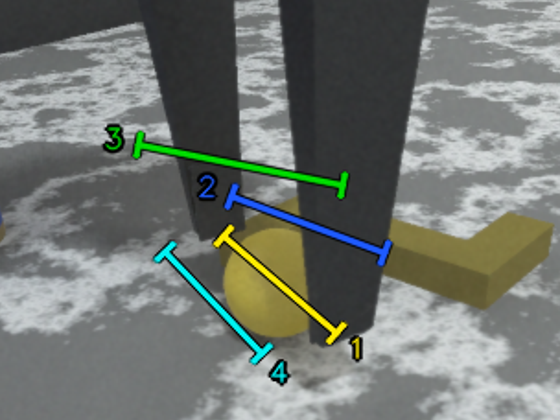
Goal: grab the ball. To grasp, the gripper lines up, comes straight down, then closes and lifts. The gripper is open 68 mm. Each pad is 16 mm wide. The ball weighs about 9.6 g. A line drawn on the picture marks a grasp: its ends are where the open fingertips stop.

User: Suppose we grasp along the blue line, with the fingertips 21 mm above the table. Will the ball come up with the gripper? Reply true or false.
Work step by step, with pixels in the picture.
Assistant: Open fingertips: (231, 196) and (384, 253)
Way in: clear.
Between the pads: nothing. They close 3 mm to the side of it.
Answer: false
